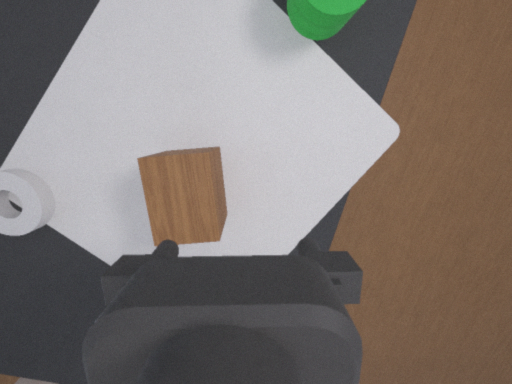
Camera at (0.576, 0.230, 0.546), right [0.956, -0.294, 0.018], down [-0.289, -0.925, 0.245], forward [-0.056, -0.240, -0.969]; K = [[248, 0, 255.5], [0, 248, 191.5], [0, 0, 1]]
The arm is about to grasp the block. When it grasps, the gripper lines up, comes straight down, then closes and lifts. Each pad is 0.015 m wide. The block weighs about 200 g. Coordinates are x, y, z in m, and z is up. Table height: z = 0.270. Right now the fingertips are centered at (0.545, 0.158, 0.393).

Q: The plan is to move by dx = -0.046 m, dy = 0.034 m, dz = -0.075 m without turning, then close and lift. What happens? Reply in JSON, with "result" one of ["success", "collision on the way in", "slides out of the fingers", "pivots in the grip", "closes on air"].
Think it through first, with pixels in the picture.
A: Open fingertips: (142, 194) and (226, 193)
Their height above the table: 0.048 m
Way in: clear.
The fingers overlap it by 0.025 m from their tips.
Width at the pads: 0.058 m
Once gripped, the pads press on it head-on.
Weight: about 200 g
Center of mass: (190, 191), 0.002 m horizontally from the middle of where it's gripped
The pads can hold that.
Answer: {"result": "success"}

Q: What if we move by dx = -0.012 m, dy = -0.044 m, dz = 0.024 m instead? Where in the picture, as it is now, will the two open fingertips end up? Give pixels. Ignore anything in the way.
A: (175, 335) and (302, 332)

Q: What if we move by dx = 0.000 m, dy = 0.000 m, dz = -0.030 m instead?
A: (189, 231) and (289, 229)
